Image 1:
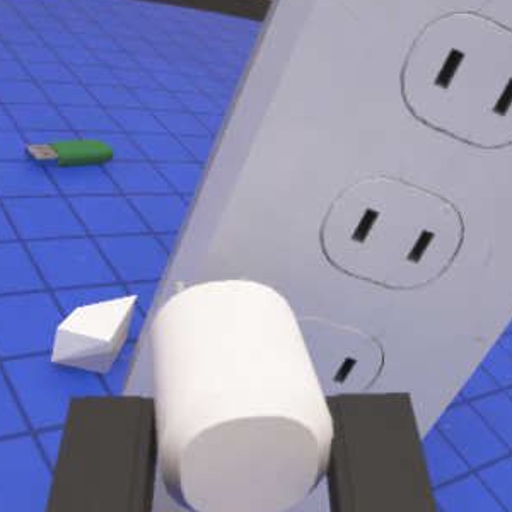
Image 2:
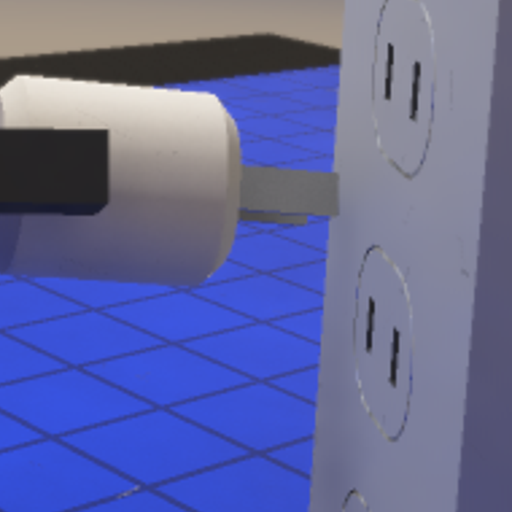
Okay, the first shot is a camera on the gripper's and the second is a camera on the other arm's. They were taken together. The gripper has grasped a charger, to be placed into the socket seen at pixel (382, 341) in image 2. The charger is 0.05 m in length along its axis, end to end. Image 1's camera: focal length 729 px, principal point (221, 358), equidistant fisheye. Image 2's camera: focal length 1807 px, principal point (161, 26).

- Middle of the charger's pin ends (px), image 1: (211, 291)
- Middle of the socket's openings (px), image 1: (319, 363)
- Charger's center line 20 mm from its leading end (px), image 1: (224, 350)
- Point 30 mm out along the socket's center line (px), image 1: (333, 464)
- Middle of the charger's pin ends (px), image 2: (321, 200)
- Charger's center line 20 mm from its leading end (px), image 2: (192, 189)
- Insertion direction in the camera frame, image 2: [0.99, 0.03, 0.14]
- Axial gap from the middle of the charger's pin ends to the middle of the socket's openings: 2.3 mm
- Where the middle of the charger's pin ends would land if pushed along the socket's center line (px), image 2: (336, 200)
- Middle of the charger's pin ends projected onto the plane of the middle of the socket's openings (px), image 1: (212, 284)
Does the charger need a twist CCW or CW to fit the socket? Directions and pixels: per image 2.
It needs a 21.6° twist CW.
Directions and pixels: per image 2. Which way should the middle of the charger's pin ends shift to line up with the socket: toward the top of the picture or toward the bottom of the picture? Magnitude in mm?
19.4 mm down
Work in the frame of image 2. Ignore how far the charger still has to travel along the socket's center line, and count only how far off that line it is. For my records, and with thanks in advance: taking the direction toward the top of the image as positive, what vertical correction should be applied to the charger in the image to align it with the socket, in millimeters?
-19.4 mm
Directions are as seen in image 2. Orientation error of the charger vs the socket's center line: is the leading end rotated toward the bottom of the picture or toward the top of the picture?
Down
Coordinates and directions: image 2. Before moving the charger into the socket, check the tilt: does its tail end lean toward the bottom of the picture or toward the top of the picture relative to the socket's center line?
Up
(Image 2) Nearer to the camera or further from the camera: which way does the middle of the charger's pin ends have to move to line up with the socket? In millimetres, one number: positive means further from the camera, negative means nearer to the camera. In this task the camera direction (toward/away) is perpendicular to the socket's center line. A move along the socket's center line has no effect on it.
-24.9
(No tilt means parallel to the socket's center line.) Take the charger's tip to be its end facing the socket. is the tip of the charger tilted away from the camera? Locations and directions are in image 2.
yes
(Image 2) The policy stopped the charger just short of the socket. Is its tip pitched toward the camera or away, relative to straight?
Its tip is pitched away from the camera.
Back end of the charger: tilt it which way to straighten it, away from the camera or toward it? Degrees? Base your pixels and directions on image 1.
Away from the camera, 2.1°
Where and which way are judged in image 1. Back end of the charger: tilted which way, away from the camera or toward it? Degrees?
Toward the camera, 2.1°
